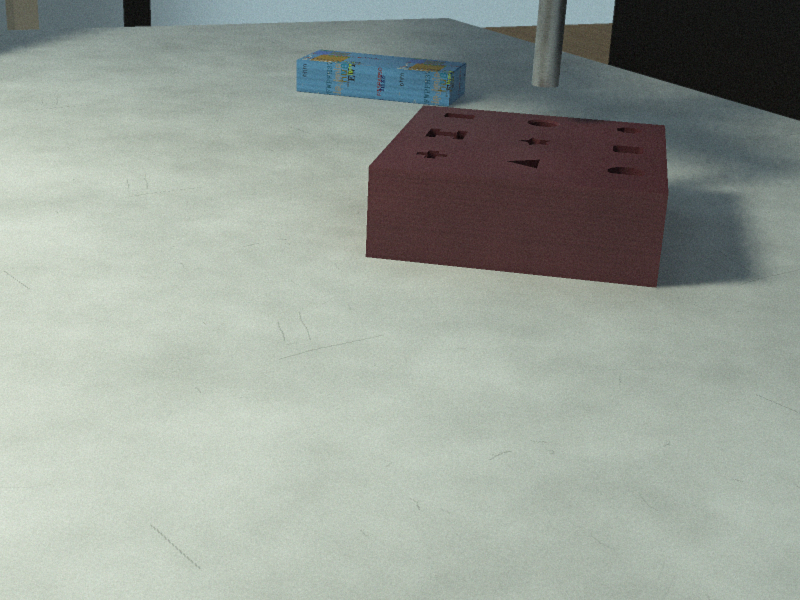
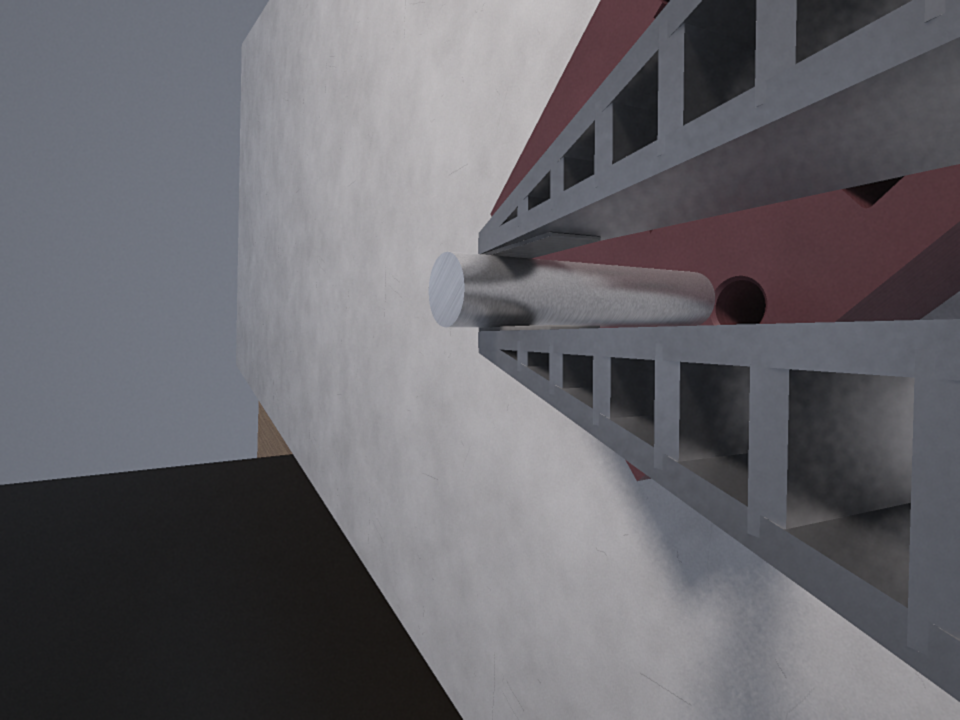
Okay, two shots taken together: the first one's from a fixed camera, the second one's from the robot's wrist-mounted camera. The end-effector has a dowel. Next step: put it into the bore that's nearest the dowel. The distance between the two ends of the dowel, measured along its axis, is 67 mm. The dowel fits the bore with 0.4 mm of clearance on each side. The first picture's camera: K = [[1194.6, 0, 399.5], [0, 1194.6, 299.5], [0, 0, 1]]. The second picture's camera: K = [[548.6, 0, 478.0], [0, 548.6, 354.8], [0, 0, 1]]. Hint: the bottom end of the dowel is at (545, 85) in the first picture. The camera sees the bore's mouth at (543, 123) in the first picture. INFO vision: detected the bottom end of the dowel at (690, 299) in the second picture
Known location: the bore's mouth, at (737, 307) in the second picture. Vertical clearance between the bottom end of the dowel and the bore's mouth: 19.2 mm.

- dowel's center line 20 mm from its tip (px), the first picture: (548, 44)
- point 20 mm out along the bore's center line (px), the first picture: (547, 83)
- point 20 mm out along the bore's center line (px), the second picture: (687, 304)
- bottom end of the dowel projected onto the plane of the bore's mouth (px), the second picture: (738, 302)
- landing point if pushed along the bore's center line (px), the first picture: (541, 123)

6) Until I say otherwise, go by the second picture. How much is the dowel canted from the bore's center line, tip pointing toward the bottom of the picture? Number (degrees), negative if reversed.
-1

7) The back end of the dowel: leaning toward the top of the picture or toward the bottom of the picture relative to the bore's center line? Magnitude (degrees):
1 deg down
